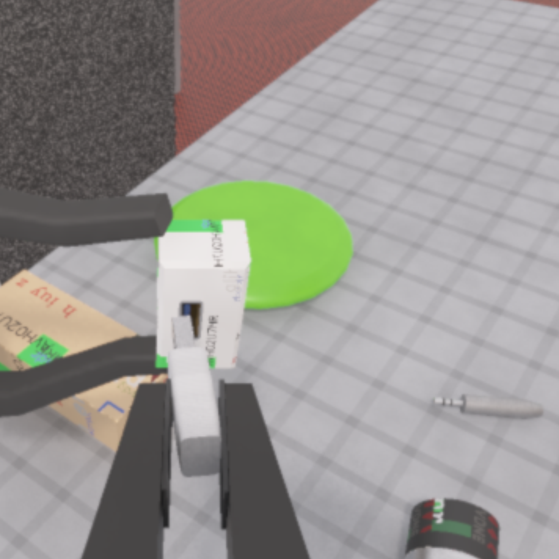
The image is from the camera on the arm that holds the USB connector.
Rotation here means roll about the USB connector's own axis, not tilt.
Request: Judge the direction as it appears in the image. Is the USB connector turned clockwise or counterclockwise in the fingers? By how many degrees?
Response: 0°
